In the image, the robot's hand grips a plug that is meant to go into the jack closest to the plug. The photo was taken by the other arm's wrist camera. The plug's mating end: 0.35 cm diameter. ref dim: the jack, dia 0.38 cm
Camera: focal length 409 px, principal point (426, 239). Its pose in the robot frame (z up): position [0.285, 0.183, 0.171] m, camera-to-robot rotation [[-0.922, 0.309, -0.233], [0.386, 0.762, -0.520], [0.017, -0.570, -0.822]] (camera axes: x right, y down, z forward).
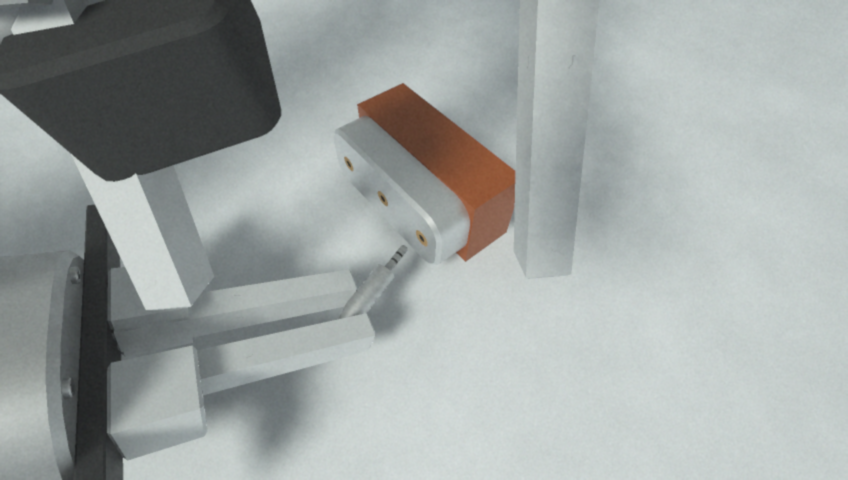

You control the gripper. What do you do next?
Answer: Swing the plug's rear end 17° up in the image and 4° away from the camera, pivoting on its tip. Shift the plug 0.0008 m down in the image and 0.0017 m away from the camera. Then push it straight in.

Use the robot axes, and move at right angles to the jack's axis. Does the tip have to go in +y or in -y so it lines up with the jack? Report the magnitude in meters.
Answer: 0.0001 m -y

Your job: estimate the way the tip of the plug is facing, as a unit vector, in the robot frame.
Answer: [-0.83, -0.55, 0.07]

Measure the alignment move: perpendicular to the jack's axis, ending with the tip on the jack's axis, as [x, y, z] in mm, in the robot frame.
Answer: [0.0, -0.1, -1.9]

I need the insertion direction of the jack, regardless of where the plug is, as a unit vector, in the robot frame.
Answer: [-0.96, -0.28, 0.00]

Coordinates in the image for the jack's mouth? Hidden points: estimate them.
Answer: (421, 238)

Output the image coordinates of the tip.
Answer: (405, 246)

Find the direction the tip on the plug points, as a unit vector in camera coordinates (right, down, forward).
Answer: [0.56, -0.72, 0.42]

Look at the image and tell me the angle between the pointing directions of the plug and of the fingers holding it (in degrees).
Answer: 40

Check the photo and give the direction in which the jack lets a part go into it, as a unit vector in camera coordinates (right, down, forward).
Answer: [0.77, -0.51, 0.37]

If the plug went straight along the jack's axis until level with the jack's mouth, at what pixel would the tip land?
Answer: (421, 236)

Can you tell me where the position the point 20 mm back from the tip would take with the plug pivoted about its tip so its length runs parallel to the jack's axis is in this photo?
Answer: (366, 272)

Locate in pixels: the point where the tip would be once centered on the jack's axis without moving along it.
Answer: (405, 249)
